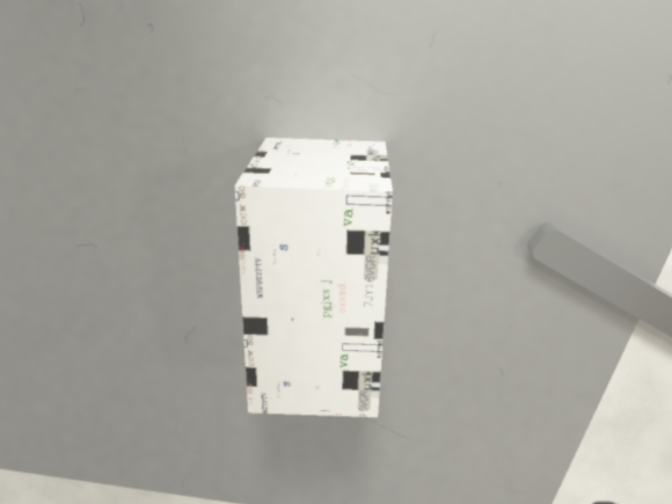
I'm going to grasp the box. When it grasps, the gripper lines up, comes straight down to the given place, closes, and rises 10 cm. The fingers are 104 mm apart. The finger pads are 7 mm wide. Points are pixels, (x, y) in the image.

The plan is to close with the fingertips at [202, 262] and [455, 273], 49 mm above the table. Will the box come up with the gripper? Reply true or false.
true
